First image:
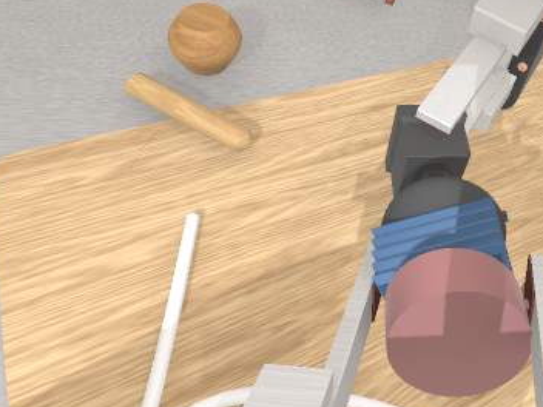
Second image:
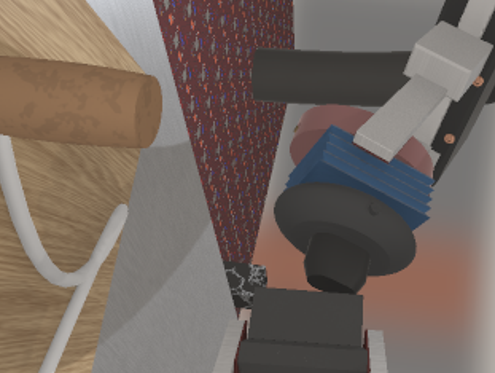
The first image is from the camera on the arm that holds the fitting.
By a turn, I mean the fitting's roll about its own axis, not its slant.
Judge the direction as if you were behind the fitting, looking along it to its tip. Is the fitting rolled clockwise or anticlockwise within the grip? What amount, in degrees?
15° anticlockwise
